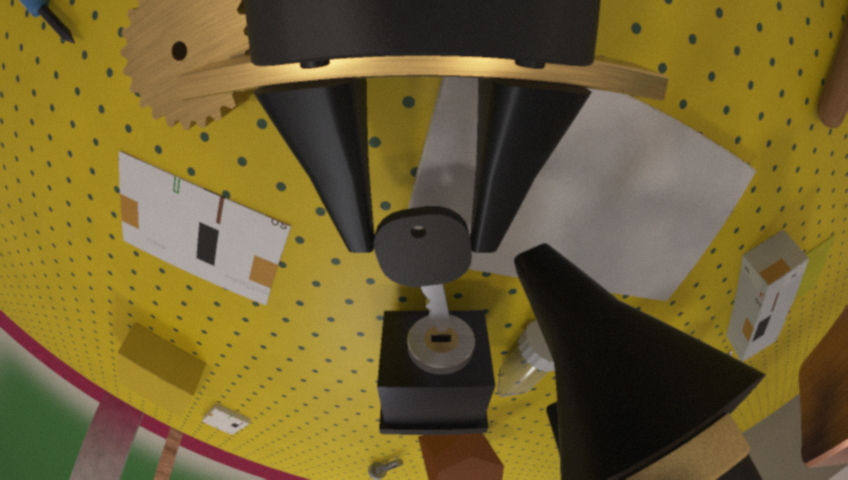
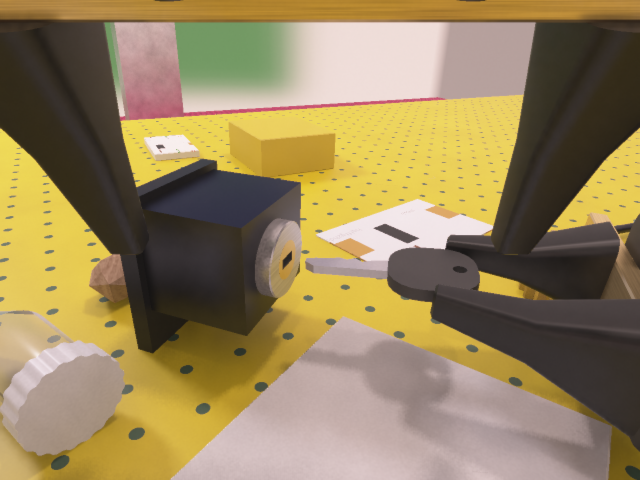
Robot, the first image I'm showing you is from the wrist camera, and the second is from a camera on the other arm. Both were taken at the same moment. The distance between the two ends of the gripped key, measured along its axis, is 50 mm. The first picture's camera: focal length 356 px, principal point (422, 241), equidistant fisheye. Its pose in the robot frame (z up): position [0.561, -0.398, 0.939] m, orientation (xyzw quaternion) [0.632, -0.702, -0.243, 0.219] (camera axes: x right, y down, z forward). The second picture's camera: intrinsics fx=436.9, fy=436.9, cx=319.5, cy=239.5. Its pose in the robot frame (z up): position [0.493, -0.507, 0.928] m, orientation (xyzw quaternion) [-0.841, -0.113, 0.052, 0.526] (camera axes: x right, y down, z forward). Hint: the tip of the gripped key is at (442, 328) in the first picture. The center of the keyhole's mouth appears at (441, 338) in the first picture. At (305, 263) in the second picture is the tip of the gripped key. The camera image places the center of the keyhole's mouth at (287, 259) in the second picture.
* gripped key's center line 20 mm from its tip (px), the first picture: (433, 291)
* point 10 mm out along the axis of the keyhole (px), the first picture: (442, 321)
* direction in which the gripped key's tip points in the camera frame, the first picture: [0.17, 0.74, 0.64]
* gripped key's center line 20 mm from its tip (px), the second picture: (372, 268)
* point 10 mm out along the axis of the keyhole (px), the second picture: (317, 266)
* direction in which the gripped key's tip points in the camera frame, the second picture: [-0.98, -0.07, 0.17]
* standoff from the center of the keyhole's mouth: 6.2 mm
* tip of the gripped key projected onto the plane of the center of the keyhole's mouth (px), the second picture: (287, 259)
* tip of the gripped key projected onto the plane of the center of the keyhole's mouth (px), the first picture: (441, 338)
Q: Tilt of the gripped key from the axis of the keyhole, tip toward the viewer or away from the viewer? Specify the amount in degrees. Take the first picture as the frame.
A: away, 4 degrees
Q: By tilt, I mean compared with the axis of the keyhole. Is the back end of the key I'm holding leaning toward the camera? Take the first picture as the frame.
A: Yes.
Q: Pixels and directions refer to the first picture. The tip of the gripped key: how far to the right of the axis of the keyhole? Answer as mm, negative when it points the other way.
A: 0.0
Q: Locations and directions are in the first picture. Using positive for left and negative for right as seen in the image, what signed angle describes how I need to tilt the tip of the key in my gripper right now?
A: 10°
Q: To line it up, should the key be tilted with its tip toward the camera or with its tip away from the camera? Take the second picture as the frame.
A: Tilt it 7° with its tip away from the camera.
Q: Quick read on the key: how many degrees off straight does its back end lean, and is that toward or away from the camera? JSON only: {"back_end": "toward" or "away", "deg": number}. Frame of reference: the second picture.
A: {"back_end": "away", "deg": 7}
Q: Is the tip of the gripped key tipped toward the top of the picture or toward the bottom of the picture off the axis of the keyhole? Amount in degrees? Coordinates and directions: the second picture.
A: down, 7 degrees
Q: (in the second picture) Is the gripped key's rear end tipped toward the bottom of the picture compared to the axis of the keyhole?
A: no
